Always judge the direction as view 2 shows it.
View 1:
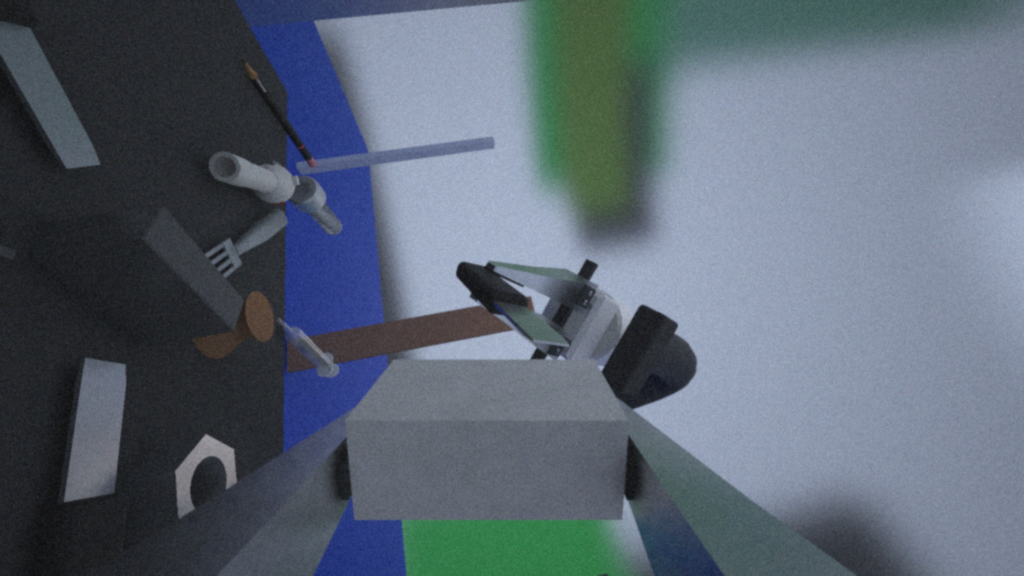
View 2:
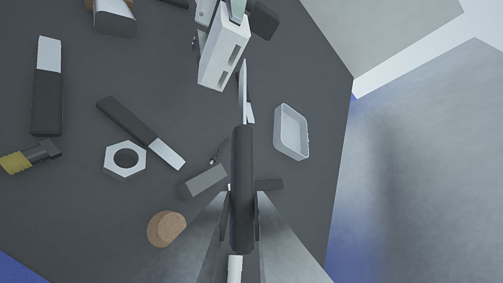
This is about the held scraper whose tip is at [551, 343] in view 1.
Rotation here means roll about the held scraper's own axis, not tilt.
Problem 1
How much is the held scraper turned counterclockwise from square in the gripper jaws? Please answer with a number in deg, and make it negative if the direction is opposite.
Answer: -14
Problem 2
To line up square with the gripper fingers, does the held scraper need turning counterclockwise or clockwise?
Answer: Counterclockwise
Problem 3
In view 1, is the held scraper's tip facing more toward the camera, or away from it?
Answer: Toward
